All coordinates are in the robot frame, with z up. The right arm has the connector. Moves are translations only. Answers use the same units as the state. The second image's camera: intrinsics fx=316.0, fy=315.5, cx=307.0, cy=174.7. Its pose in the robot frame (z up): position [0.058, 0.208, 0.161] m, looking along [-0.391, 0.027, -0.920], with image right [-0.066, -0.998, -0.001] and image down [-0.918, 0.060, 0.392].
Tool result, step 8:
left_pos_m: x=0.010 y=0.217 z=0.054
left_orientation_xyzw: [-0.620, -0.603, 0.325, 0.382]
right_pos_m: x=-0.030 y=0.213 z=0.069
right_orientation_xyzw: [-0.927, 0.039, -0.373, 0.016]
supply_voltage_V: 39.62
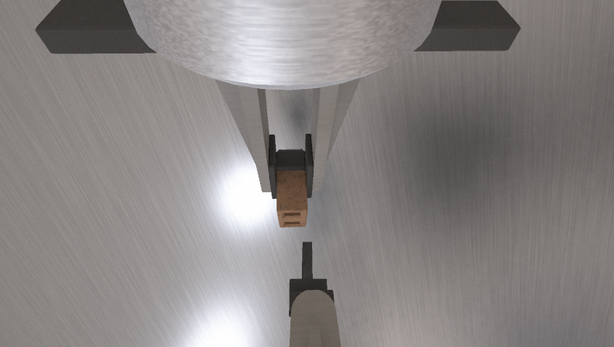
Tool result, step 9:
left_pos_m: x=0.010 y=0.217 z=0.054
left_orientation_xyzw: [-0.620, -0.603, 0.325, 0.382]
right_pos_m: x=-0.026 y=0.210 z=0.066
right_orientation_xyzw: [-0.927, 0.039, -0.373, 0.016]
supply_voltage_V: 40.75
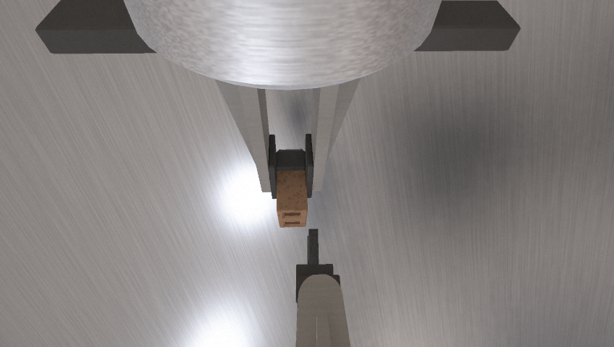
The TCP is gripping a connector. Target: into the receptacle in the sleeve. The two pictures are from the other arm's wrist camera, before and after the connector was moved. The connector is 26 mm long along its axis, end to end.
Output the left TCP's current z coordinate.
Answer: 0.054
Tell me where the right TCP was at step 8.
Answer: x=-0.030 y=0.213 z=0.069
